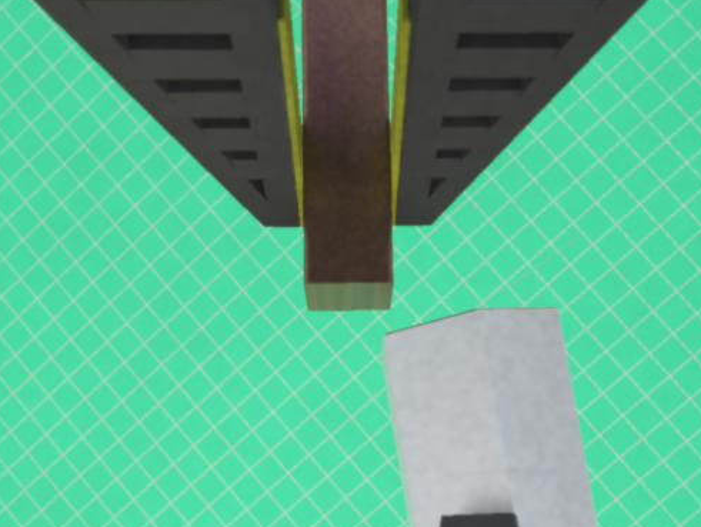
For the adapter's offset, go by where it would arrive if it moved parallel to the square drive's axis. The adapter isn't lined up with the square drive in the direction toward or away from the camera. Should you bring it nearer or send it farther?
Nearer

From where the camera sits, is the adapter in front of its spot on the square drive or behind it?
behind

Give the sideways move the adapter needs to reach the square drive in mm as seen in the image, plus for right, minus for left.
-12.7 mm

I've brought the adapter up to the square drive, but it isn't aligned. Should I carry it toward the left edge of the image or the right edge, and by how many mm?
The left edge, 12.7 mm

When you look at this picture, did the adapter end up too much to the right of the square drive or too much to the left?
right

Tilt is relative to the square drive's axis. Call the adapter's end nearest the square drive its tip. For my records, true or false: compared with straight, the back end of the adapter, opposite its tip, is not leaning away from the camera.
False

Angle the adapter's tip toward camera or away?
away

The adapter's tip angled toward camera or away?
toward

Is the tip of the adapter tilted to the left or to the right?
The tip is tilted to the left.

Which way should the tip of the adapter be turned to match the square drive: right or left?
Right

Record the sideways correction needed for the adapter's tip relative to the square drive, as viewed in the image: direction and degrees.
Right, 8°
